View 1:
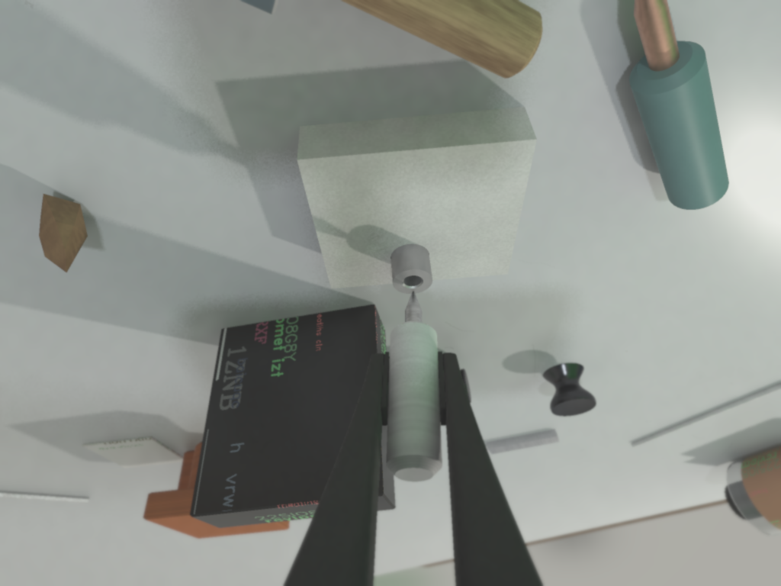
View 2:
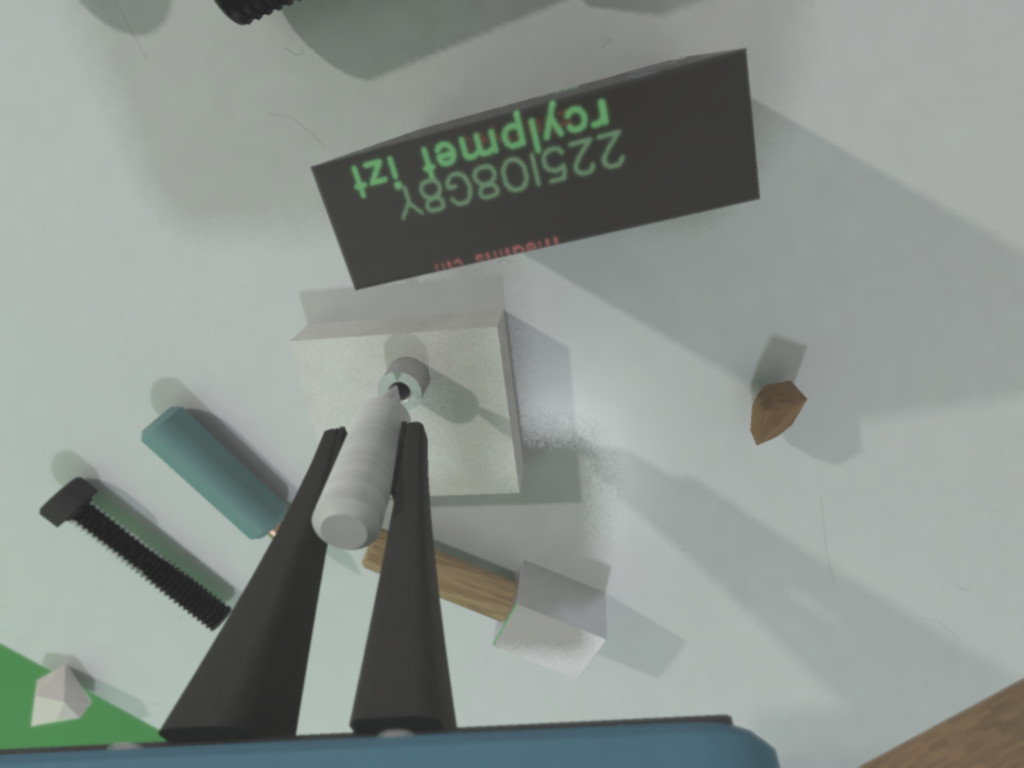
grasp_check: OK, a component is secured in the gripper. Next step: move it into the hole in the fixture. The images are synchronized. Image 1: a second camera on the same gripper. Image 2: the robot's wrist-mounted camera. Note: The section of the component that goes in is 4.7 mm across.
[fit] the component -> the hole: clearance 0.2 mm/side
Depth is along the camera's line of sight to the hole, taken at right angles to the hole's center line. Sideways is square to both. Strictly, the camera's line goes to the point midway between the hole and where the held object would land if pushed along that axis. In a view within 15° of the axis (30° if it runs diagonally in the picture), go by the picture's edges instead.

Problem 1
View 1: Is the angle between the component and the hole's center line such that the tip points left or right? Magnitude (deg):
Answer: Right, 4°
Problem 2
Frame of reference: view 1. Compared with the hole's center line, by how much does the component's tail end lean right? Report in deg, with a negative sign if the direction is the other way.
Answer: -4
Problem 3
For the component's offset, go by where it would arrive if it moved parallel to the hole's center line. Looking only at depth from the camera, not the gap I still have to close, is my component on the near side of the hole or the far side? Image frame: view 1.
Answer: It's on the far side.
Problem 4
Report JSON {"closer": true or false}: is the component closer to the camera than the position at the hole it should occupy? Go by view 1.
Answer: {"closer": false}
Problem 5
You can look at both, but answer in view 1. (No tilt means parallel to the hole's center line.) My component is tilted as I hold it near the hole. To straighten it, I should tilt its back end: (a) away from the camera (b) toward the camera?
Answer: a
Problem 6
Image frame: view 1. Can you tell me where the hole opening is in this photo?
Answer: [412, 282]
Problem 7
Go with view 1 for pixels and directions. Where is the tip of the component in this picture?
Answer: [413, 291]
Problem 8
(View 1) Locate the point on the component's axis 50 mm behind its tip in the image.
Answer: [414, 467]
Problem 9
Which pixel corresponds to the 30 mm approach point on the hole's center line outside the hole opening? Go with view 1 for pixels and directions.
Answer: [422, 379]
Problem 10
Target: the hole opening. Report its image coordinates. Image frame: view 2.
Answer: [399, 392]
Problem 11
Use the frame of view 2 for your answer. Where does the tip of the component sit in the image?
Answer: [396, 386]
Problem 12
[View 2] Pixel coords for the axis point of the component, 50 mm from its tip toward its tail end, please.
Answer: [346, 525]
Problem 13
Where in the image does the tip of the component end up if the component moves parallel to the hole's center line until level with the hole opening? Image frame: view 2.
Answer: [397, 383]
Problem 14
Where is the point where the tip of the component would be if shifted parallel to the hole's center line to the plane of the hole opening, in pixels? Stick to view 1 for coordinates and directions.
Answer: [412, 287]
